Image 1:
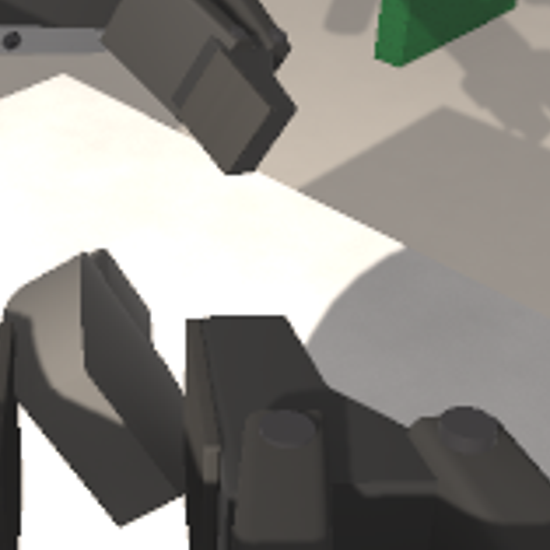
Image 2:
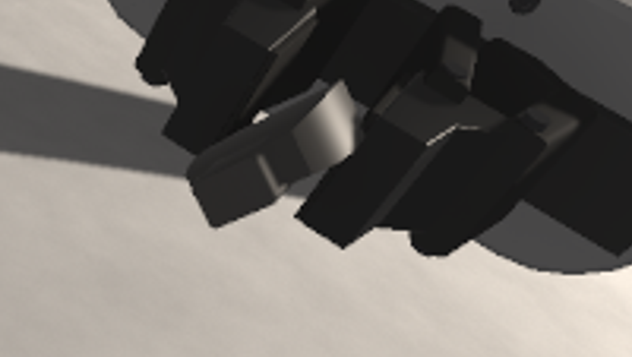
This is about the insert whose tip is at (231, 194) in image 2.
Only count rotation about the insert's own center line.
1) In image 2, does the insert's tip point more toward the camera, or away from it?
Toward
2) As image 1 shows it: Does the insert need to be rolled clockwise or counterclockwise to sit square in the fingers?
Clockwise
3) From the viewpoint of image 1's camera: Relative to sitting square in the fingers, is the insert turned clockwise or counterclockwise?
Counterclockwise
